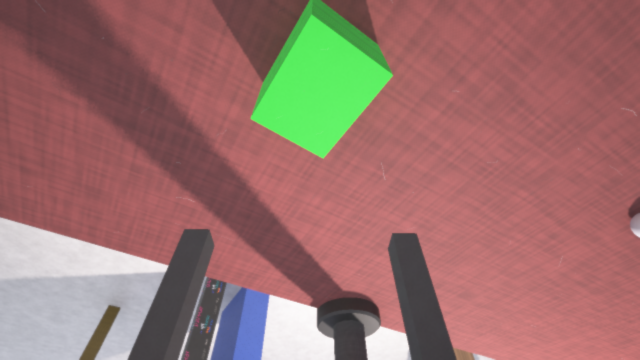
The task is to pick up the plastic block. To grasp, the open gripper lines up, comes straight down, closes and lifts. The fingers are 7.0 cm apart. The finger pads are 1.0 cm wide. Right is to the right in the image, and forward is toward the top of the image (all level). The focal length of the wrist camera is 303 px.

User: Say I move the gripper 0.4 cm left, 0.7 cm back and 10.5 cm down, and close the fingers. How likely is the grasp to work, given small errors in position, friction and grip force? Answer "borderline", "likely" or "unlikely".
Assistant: unlikely

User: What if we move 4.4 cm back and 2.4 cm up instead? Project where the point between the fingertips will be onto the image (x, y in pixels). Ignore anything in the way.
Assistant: [303, 346]

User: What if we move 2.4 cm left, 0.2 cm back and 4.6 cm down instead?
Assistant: [258, 170]

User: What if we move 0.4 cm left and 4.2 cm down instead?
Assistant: [297, 171]

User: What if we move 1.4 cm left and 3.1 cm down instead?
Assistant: [274, 186]
